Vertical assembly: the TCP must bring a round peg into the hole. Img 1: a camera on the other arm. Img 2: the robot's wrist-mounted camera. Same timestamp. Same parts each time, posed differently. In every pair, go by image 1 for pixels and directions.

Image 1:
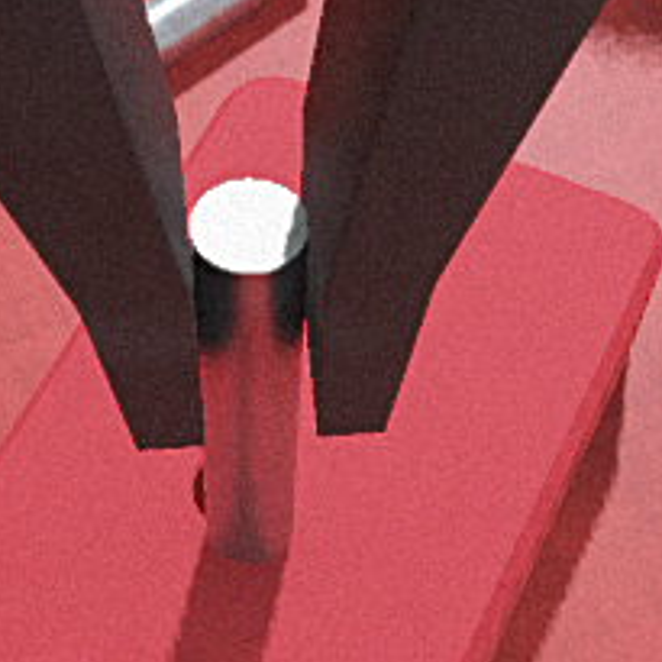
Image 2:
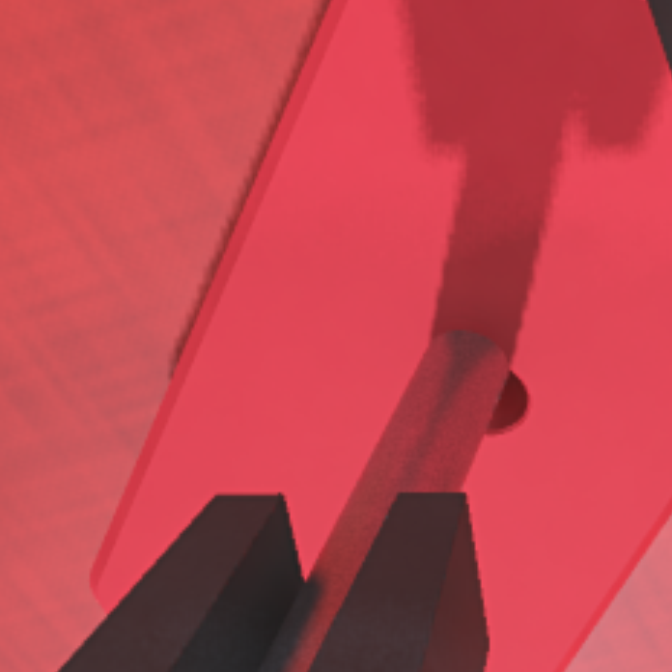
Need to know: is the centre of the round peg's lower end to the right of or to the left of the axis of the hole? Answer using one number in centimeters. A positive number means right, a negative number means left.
0.11
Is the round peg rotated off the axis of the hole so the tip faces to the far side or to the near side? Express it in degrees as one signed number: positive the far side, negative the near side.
-3
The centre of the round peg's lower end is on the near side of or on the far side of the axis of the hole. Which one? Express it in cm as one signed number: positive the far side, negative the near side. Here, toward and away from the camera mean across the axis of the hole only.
-0.46
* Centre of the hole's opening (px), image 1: (236, 487)
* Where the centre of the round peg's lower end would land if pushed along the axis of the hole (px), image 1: (250, 529)
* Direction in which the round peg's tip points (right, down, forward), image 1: [-0.02, 0.47, 0.88]

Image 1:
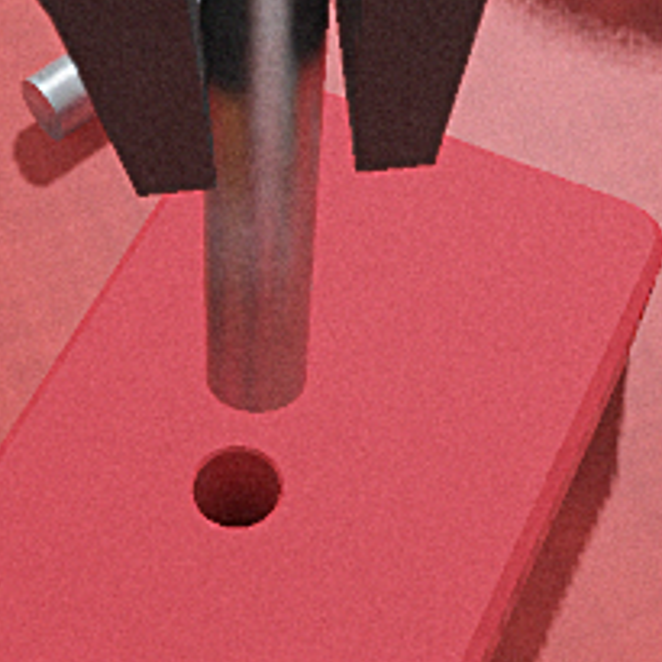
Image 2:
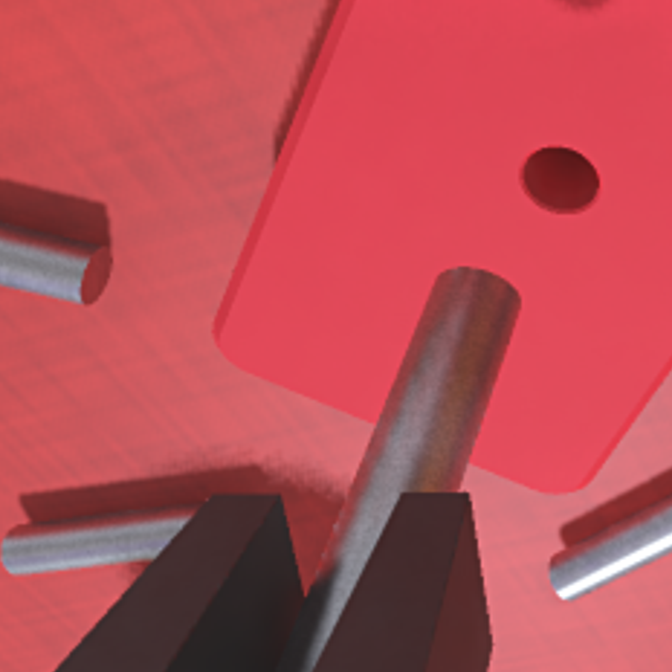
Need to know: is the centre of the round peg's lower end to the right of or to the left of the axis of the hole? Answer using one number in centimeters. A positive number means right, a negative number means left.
0.22
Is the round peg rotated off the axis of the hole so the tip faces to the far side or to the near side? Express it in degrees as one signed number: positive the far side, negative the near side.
-12
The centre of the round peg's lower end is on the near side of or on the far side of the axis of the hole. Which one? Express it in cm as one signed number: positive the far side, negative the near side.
-0.26
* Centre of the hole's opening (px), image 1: (236, 487)
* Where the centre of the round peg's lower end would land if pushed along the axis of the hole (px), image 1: (261, 510)
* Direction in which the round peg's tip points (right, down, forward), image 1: [-0.03, 0.60, 0.80]

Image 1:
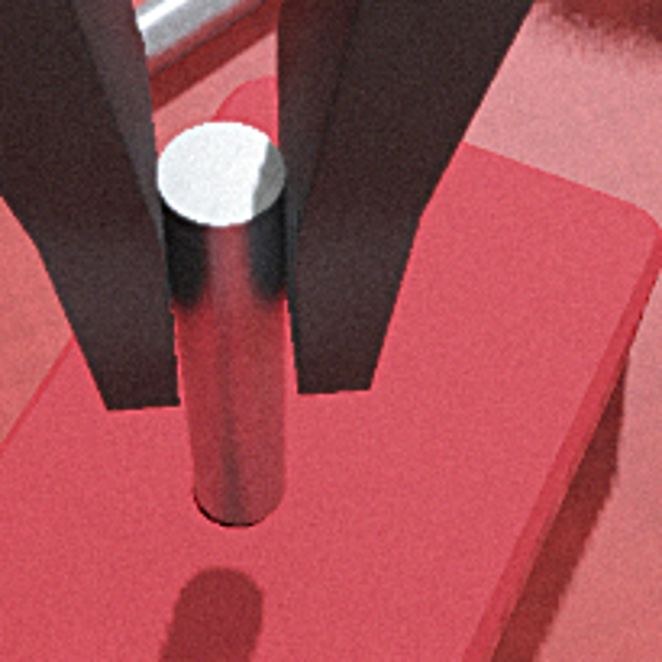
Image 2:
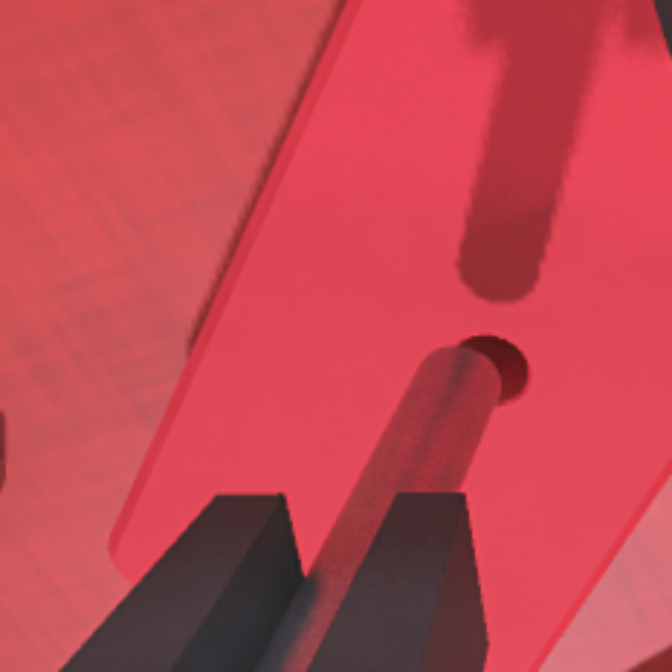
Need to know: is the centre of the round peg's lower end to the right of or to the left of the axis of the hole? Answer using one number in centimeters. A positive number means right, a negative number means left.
0.04
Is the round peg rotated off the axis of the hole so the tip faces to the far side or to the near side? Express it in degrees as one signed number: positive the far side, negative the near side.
0
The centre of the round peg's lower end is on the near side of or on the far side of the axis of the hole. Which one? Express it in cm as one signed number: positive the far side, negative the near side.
-0.42
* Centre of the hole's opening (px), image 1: (236, 487)
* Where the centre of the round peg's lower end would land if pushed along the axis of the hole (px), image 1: (243, 526)
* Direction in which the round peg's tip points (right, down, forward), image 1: [0.00, 0.42, 0.91]

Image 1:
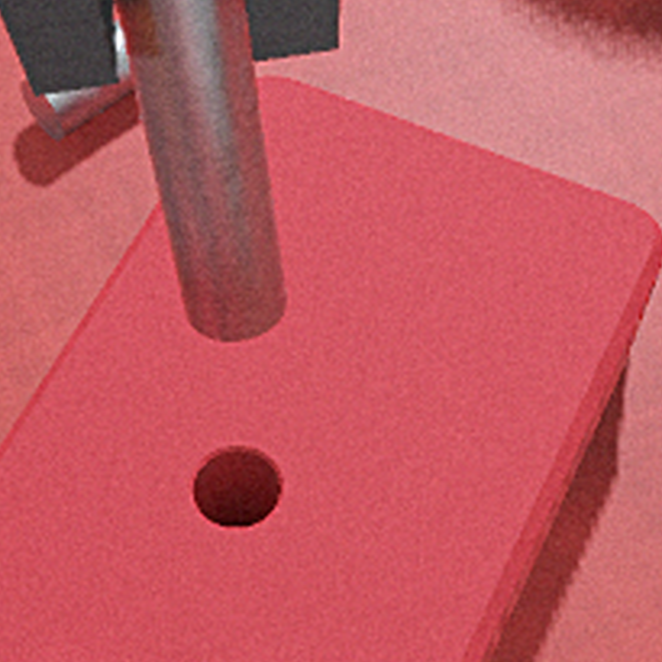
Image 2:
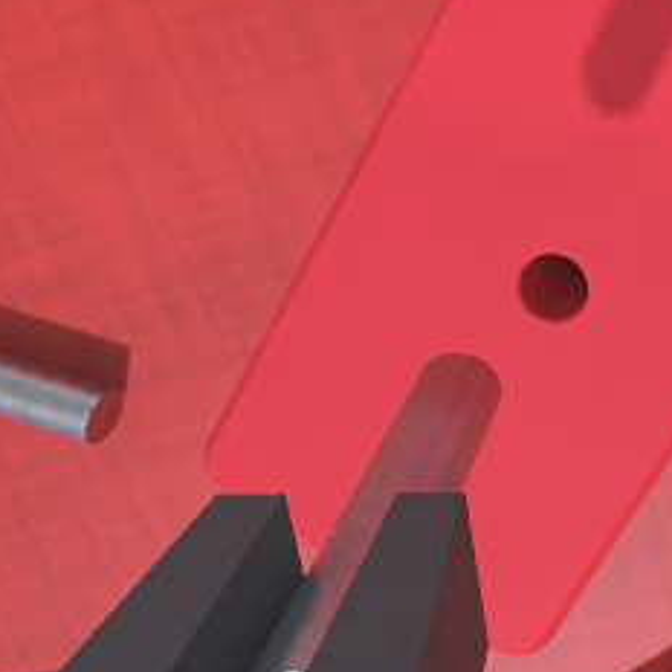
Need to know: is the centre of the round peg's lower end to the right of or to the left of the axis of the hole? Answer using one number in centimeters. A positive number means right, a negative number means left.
0.10
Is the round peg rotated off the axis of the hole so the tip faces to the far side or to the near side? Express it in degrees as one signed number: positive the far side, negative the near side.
-9
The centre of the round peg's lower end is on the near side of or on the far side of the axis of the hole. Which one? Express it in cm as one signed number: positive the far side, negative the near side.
0.14
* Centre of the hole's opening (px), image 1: (236, 487)
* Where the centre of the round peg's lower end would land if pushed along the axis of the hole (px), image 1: (245, 474)
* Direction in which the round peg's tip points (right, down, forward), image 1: [0.10, 0.56, 0.82]

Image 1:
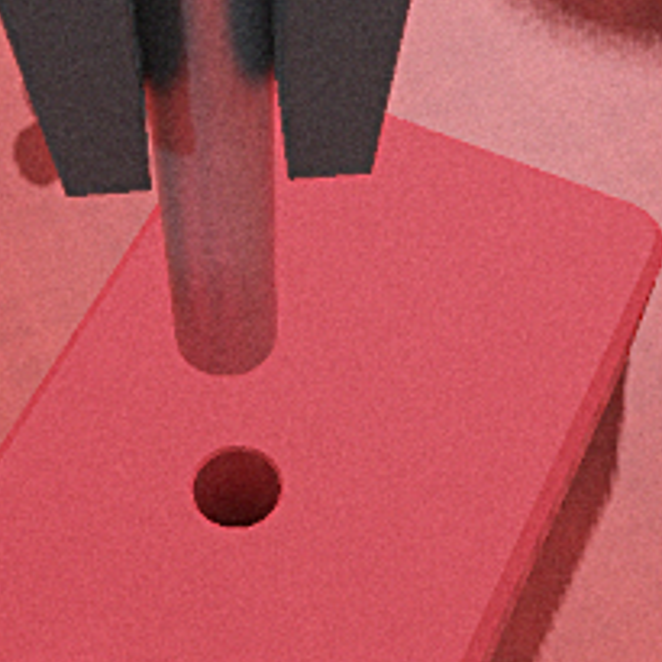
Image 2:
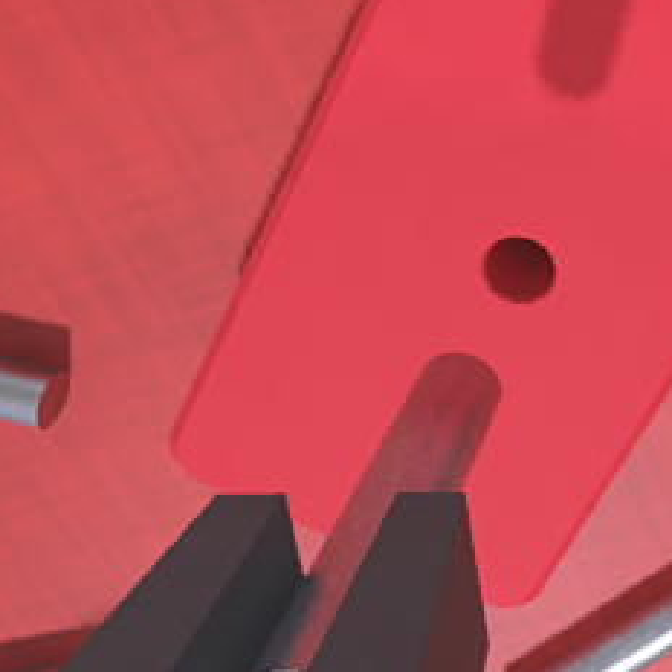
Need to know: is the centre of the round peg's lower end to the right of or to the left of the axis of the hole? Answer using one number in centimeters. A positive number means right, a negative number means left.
0.00
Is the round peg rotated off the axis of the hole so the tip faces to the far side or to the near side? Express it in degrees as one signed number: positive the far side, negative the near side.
0
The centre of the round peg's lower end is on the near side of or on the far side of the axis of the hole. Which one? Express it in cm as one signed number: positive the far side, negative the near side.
0.00
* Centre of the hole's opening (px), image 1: (236, 487)
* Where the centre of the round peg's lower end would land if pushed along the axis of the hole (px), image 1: (236, 487)
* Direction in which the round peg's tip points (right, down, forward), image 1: [0.00, 0.42, 0.91]

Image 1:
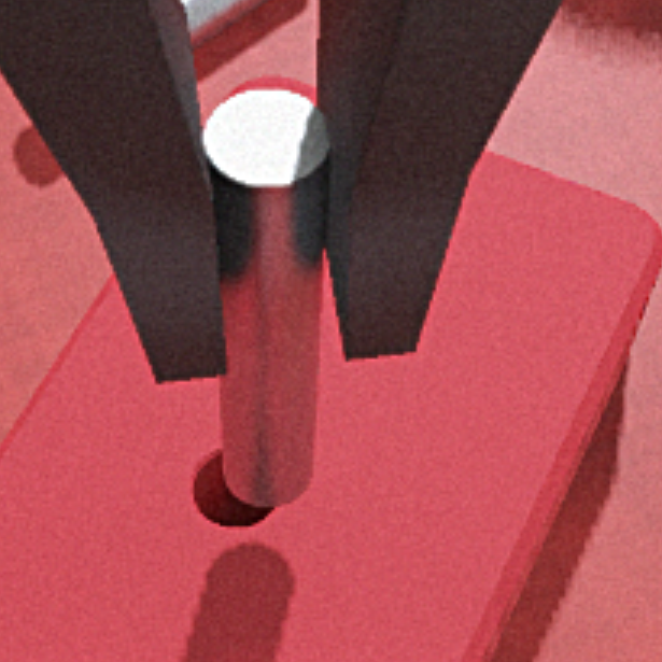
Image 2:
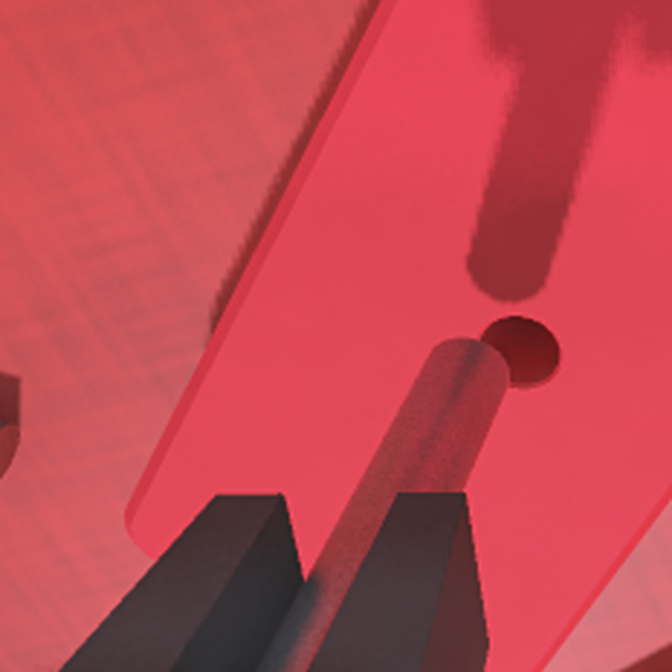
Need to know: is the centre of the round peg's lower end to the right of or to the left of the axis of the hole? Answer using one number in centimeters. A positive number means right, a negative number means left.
0.31
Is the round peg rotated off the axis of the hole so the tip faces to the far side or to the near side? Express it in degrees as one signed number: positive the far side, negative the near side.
-2
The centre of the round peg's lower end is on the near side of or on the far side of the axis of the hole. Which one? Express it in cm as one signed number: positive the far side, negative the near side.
-0.25
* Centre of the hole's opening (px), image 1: (236, 487)
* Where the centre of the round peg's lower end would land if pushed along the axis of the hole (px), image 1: (269, 509)
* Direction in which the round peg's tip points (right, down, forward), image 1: [-0.01, 0.46, 0.89]
